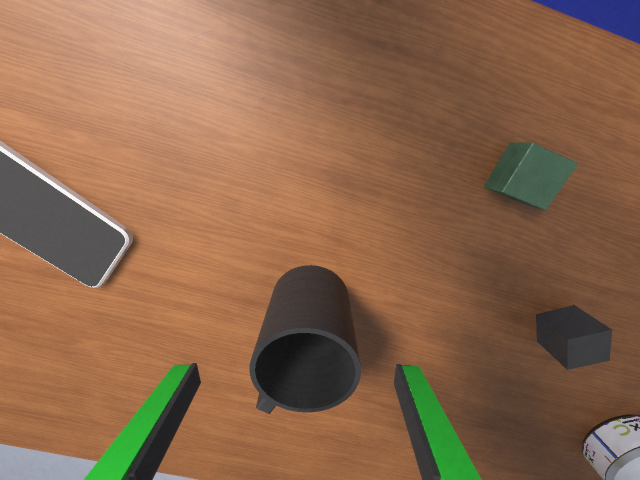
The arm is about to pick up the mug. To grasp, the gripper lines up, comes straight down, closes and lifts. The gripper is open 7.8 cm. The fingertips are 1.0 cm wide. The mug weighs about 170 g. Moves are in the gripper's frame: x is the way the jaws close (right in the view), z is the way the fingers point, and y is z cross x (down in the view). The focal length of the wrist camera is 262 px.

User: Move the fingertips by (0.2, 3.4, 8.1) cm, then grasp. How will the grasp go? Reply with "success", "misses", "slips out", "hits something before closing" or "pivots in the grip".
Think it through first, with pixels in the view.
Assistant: Open fingertips: (257, 316) and (363, 317)
Their height above the table: 4.3 cm
Way in: clear.
The fingers overlap it by 3.7 cm from their tips.
Width at the pads: 6.5 cm
Once gripped, the pads press on it about 5° from head-on.
Weight: about 170 g
Center of mass: (304, 330), 2.0 cm horizontally from the middle of where it's gripped
The pads can hold that.
Answer: success
